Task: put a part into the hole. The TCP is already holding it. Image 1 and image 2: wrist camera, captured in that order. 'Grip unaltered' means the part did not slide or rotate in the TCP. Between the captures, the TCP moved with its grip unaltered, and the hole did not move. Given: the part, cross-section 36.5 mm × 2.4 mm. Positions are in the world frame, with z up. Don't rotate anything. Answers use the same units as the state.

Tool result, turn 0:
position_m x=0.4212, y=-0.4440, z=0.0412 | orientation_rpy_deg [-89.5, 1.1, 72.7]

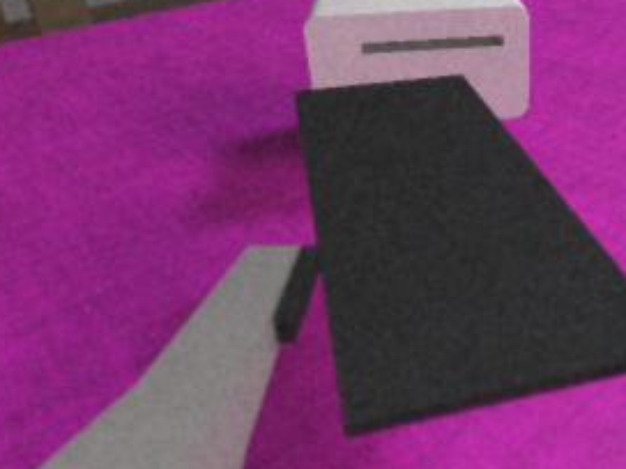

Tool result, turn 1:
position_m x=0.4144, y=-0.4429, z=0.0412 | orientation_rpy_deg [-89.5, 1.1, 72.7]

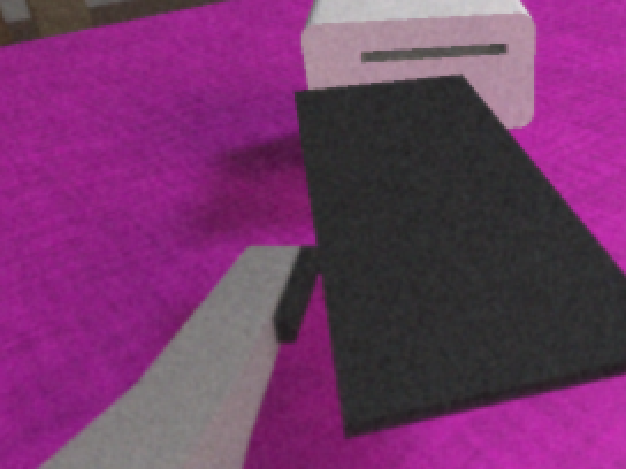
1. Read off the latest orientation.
[-89.5, 1.1, 72.7]
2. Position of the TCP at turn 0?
x=0.4212, y=-0.4440, z=0.0412
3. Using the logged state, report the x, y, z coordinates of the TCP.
x=0.4144, y=-0.4429, z=0.0412
